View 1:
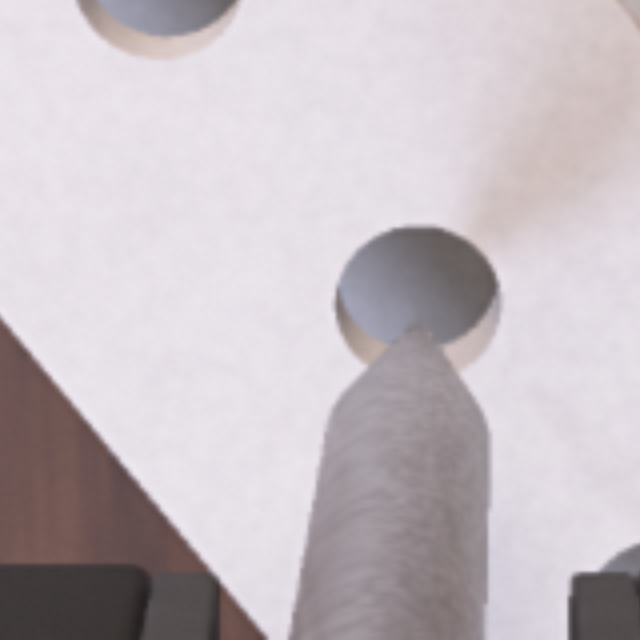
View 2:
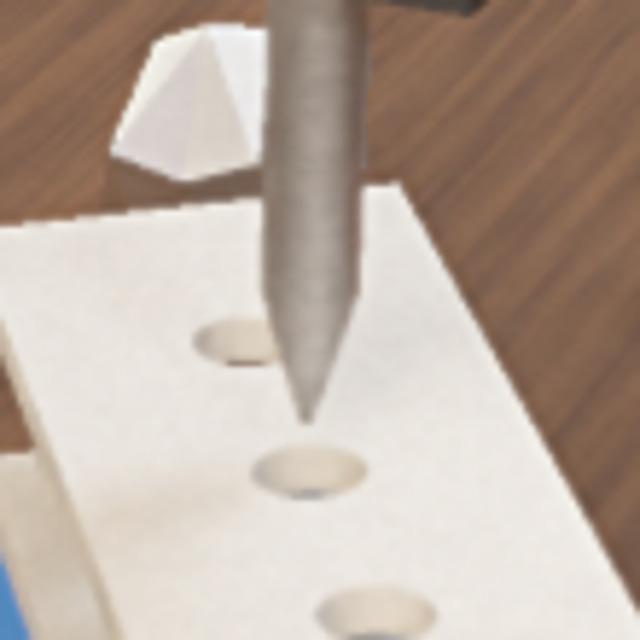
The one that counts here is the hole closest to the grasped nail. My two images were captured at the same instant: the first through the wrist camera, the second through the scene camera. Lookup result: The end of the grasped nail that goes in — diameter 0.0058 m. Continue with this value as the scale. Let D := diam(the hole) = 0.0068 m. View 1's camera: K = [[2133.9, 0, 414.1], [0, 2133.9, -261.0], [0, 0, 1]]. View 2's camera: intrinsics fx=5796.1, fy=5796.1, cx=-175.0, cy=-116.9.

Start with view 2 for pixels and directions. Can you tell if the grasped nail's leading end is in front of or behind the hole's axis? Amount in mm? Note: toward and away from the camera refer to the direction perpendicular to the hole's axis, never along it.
0 mm
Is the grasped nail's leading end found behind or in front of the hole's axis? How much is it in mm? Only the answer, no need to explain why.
0 mm
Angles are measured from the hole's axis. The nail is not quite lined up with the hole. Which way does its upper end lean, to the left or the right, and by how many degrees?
To the right, 3°
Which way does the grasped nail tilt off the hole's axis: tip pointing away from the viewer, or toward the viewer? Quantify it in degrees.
1 deg away
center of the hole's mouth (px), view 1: x=418, y=304
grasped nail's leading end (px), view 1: x=418, y=332
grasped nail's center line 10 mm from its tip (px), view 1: x=405, y=461
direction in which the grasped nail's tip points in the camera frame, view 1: [0.05, -0.17, 0.98]
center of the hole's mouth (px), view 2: x=309, y=471
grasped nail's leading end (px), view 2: x=305, y=422
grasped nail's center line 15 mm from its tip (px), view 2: x=312, y=187
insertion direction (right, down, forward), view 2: [0.05, 0.92, 0.38]
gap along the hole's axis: 3 mm
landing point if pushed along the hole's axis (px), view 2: x=306, y=474
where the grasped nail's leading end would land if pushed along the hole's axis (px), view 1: x=417, y=295
